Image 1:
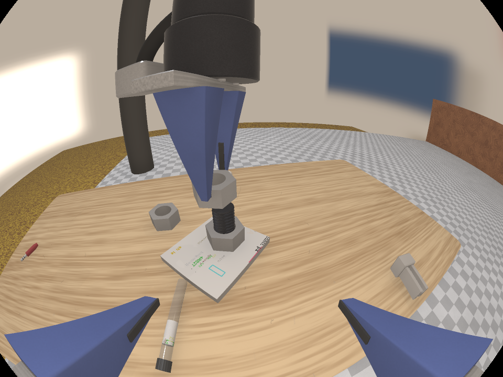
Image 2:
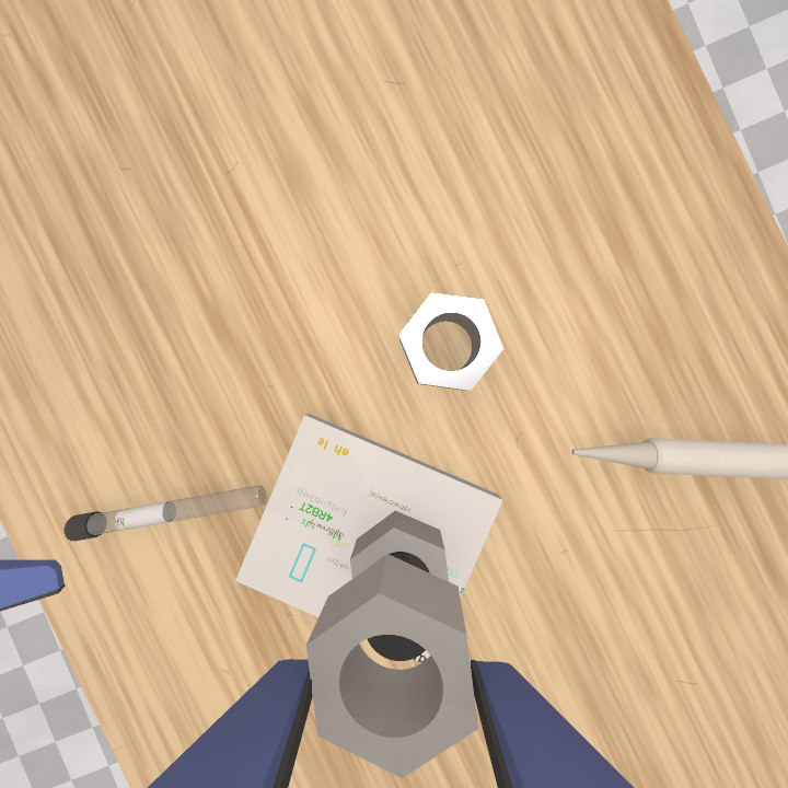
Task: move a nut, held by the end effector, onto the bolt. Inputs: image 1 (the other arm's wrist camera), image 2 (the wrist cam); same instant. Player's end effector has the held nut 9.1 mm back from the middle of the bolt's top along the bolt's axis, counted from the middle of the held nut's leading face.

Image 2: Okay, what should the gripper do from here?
Swing the nut's rear end 3° right, pivoting on its leading end. Move the nut 0.6 mm right and 6.1 mm farther from the camera. Then guide it straight on.

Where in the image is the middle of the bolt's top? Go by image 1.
(222, 206)

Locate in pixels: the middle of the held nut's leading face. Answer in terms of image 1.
(214, 196)

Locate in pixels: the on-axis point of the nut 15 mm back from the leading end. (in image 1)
(213, 181)

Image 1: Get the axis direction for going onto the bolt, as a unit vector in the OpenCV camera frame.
[-0.01, 0.87, 0.49]

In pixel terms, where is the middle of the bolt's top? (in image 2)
(399, 627)

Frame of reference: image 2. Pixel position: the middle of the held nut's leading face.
(396, 628)

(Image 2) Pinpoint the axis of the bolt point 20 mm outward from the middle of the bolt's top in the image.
(397, 690)

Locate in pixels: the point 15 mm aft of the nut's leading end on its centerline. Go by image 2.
(391, 677)

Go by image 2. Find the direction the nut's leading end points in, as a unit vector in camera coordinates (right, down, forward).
[0.08, -0.02, 1.00]

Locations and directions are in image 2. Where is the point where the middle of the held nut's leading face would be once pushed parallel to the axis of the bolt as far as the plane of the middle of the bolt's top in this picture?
(397, 605)

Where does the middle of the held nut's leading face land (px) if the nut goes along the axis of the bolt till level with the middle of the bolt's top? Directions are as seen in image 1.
(215, 205)

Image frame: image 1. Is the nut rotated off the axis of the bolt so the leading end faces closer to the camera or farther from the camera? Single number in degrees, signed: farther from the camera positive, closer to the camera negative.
3

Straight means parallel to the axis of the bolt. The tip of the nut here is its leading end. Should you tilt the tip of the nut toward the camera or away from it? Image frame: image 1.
toward
